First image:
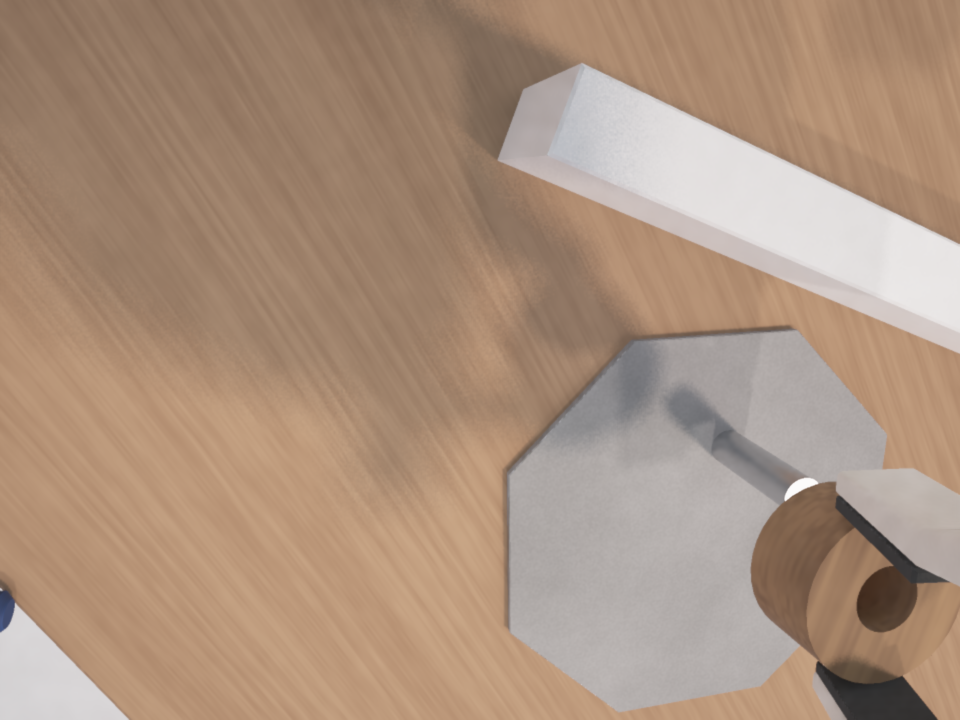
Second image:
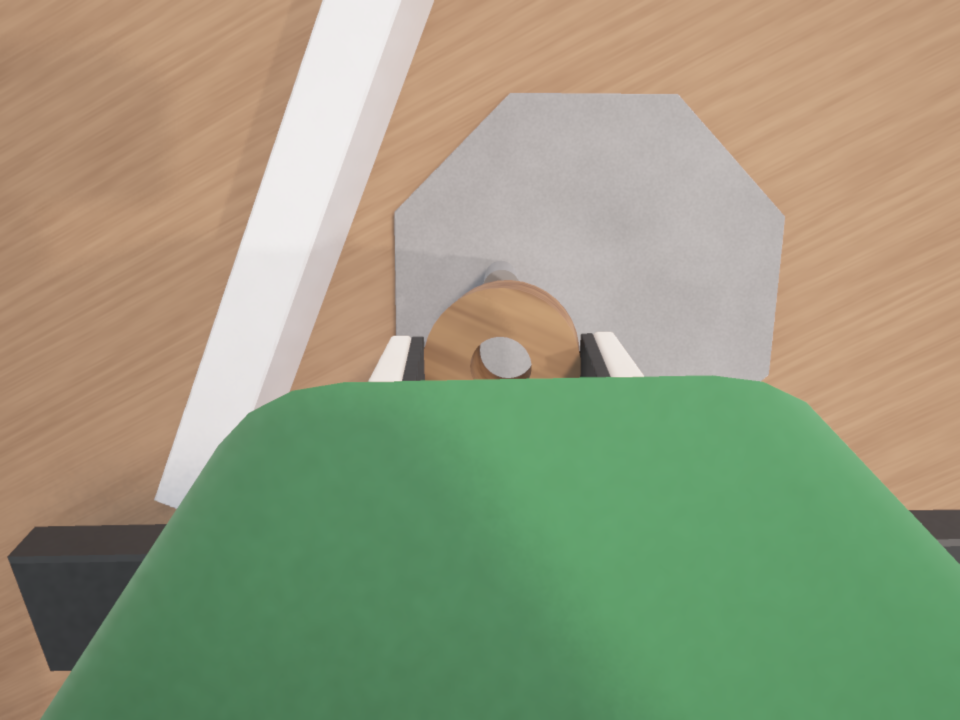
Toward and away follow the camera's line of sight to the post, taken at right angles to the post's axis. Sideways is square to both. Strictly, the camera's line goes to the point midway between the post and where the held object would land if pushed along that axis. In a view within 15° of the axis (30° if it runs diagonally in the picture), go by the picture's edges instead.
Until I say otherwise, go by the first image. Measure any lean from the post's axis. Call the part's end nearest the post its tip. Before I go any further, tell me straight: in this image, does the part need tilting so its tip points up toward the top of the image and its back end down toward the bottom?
Yes

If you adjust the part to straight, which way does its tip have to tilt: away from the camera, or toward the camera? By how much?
Toward the camera, 4 degrees

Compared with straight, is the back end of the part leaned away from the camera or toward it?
Toward the camera

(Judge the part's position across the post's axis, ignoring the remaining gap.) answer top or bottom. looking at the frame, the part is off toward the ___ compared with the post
bottom

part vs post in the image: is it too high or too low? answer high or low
low

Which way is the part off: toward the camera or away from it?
Toward the camera, 8 mm.

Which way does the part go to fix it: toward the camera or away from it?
Away from the camera, 8 mm.

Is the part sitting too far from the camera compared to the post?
No
